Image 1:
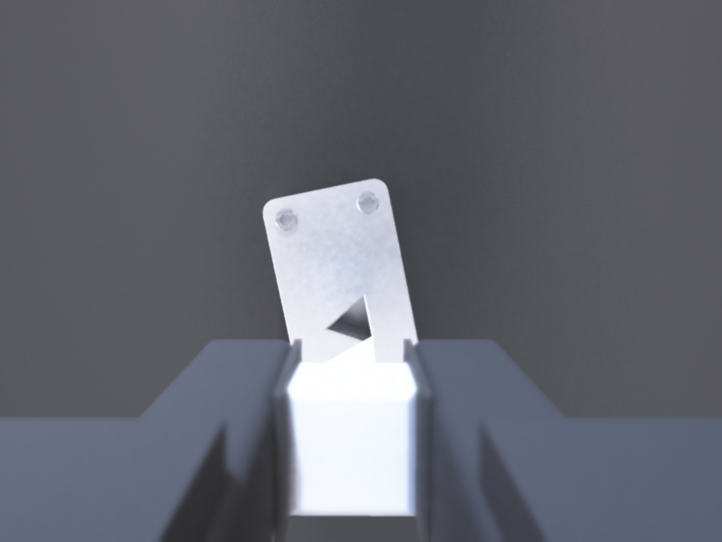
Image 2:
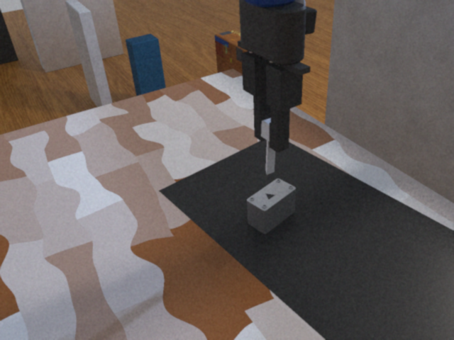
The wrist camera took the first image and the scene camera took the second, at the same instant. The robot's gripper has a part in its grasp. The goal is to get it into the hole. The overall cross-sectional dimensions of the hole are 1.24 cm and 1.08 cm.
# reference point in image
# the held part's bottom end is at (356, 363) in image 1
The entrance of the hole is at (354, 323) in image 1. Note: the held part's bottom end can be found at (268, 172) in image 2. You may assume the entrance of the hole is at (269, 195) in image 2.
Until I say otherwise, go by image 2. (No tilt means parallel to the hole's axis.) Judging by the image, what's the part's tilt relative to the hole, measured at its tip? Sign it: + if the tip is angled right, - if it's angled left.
-3°

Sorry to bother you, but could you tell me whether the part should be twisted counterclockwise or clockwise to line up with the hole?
Counterclockwise

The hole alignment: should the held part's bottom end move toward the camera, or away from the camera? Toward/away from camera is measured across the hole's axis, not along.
away

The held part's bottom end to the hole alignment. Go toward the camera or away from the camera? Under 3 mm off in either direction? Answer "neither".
neither

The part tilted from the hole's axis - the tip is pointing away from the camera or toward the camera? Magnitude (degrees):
toward, 3°

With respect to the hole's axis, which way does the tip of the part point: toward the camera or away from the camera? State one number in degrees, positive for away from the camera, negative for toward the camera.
-3

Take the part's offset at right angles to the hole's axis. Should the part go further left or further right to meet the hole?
right

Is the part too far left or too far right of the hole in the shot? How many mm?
Left, 1 mm
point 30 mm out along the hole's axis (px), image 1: (355, 348)
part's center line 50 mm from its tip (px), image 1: (353, 419)
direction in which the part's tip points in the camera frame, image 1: [0.01, -0.03, 1.00]
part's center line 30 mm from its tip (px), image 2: (269, 150)
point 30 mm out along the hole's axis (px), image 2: (269, 176)
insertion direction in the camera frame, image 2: [0.06, 0.82, 0.57]
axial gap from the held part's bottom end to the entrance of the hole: 37 mm
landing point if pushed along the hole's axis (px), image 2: (268, 196)
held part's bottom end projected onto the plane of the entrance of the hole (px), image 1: (355, 330)

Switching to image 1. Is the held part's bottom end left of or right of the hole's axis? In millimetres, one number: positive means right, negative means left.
0
